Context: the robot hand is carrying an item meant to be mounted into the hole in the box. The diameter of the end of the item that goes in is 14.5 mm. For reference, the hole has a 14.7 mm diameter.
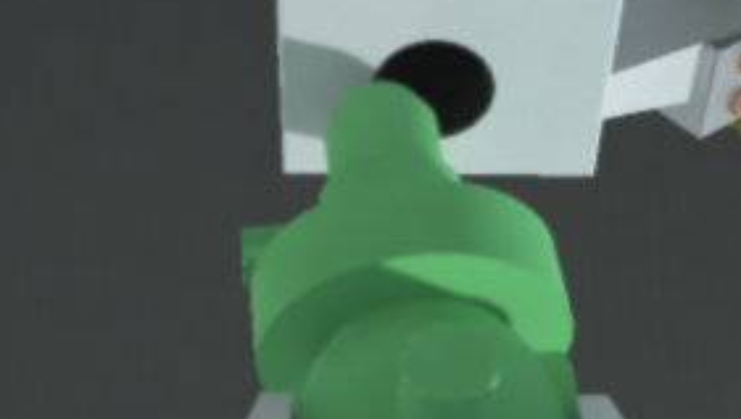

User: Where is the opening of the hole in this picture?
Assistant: (432, 91)
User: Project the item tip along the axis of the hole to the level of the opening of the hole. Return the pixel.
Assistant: (376, 106)
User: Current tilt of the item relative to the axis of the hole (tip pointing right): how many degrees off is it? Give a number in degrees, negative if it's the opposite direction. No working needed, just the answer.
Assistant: -5.9
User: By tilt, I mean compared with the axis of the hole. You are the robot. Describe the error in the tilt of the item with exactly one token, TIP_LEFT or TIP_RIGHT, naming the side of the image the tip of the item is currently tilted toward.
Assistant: TIP_LEFT
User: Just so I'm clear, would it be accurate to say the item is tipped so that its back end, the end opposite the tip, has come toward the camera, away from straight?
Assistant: No
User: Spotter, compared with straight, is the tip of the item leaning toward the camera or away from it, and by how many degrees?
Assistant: Toward the camera, 8.4°
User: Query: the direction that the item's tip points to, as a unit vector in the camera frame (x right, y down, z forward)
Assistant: [-0.10, -0.77, 0.63]
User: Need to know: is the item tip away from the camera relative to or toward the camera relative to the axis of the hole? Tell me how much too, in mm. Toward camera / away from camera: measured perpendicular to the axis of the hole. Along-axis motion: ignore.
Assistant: Away, 2 mm
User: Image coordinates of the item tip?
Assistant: (376, 111)
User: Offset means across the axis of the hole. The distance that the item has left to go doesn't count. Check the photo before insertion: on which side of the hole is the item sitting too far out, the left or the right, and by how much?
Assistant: The left, 7 mm
